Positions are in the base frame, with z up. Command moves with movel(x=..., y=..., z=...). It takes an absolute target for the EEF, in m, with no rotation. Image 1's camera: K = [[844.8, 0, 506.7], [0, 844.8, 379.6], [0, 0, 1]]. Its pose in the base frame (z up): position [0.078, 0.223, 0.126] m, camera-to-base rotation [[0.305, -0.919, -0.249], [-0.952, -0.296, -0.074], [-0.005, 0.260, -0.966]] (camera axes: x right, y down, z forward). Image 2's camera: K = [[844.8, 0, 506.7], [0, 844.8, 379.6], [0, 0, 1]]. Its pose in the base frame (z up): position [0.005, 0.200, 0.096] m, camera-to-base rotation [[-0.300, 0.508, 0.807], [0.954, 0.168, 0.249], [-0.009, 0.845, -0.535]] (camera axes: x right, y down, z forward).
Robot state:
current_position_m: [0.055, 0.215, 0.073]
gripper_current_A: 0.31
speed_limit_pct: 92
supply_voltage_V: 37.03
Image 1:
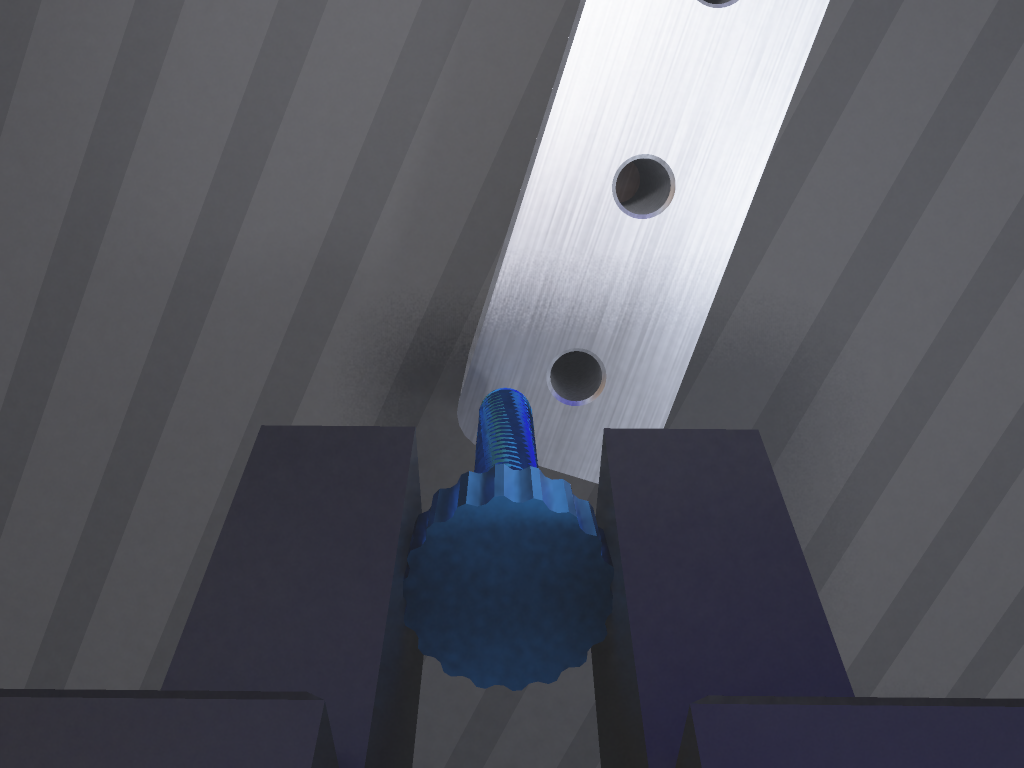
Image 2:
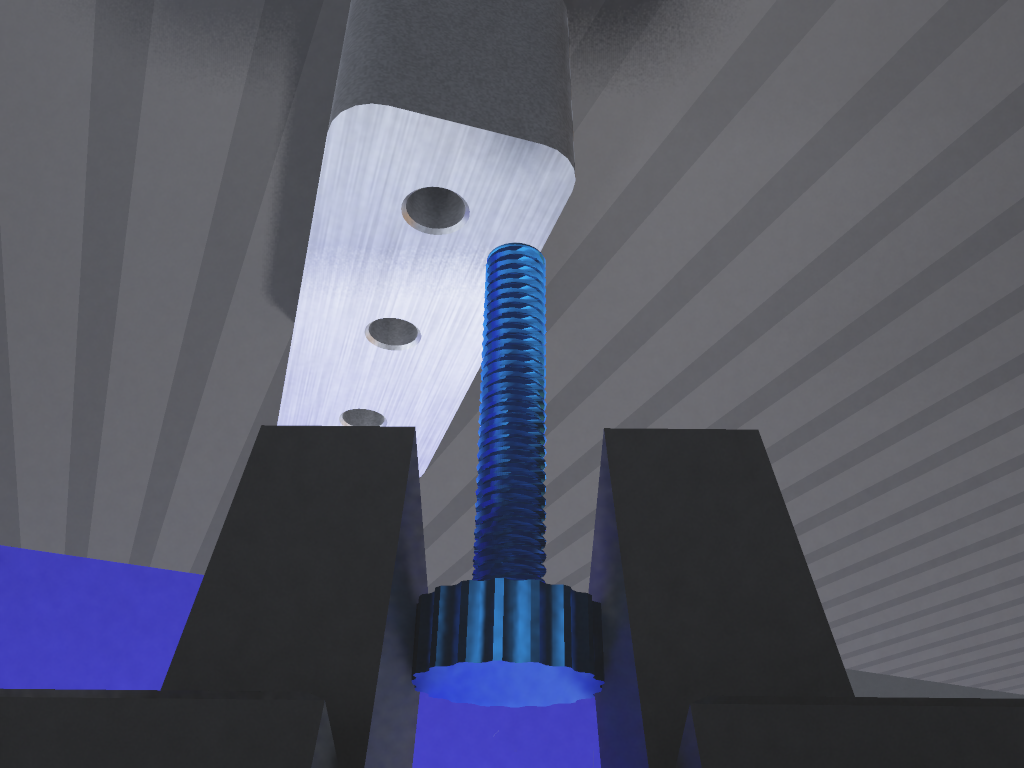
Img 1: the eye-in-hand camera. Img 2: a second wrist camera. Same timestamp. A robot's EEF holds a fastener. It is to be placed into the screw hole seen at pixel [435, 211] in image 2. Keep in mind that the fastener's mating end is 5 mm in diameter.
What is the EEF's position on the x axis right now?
0.055
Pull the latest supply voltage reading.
37.03 V
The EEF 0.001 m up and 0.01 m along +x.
movel(x=0.065, y=0.215, z=0.074)
